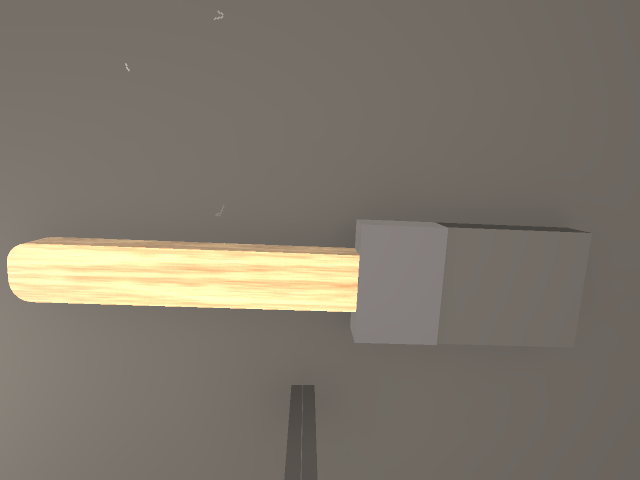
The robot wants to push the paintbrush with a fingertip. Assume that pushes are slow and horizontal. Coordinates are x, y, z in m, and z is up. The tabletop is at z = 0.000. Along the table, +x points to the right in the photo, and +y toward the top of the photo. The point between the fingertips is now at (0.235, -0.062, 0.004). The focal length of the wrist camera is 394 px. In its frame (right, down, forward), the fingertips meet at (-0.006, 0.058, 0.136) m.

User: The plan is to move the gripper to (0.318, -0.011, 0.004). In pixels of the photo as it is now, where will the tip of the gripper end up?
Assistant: (551, 262)

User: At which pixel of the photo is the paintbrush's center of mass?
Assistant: (346, 278)

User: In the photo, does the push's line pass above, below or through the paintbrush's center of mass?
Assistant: Below it

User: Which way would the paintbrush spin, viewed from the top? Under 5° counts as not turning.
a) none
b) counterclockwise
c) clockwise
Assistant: b

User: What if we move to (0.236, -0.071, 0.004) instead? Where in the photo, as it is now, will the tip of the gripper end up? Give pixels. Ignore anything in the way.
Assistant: (306, 433)

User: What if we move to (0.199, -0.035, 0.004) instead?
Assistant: (192, 337)
